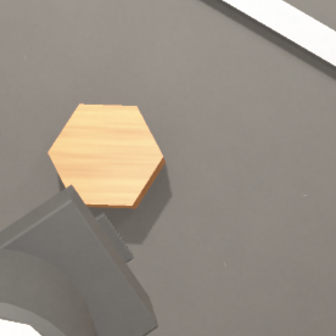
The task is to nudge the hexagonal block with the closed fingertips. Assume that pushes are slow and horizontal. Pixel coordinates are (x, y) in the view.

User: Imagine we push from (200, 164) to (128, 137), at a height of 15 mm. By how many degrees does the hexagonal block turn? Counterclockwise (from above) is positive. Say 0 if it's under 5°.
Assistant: 18
